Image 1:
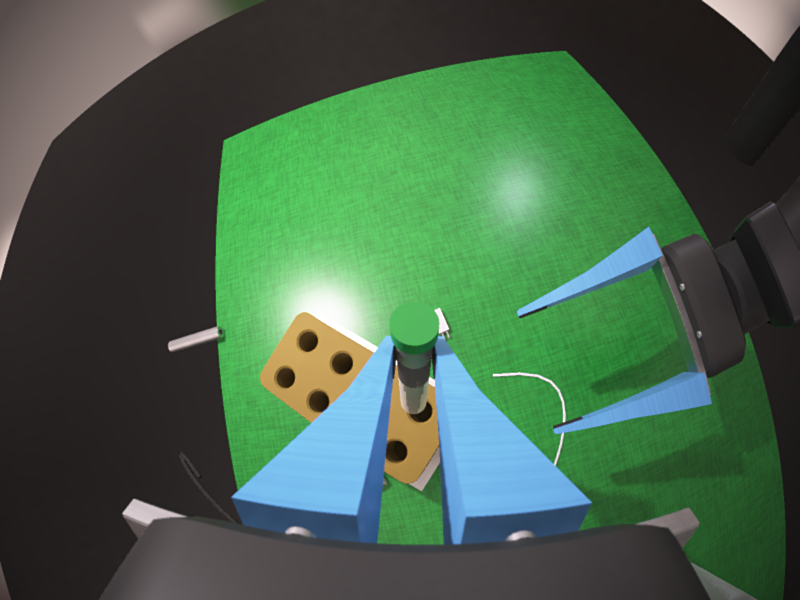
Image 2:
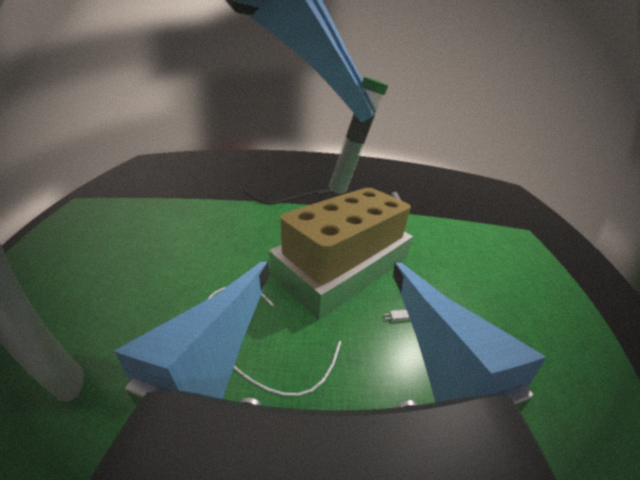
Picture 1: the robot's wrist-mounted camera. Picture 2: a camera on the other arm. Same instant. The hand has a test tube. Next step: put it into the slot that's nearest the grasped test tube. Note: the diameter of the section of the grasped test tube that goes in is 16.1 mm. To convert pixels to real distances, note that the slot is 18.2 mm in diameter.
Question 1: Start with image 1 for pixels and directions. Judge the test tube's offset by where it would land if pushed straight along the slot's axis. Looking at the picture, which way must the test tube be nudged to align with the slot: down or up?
Down
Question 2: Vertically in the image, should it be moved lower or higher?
Lower
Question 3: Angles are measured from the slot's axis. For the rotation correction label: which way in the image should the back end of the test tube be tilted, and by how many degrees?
Left, 7°
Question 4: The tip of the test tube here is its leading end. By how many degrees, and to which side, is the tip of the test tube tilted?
7° to the left
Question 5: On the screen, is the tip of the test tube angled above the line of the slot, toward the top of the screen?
No
